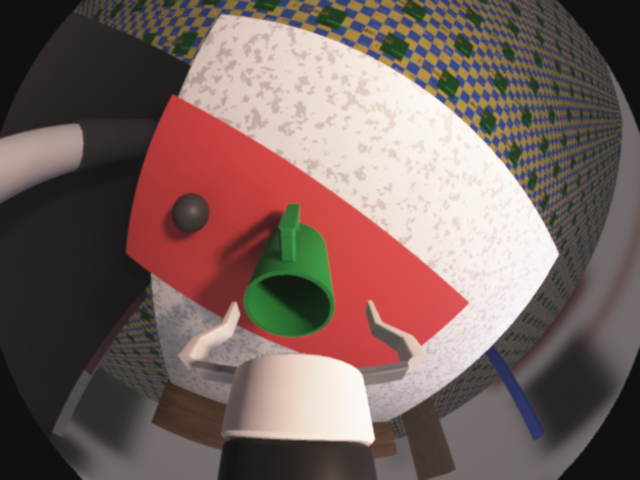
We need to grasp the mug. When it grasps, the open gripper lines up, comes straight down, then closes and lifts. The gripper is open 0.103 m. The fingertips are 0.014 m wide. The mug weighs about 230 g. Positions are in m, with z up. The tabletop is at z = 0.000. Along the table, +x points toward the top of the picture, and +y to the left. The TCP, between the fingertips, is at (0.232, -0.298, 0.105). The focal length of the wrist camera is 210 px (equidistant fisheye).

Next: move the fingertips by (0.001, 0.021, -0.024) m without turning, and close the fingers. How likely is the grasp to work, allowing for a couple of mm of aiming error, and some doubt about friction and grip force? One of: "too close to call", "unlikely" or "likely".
likely
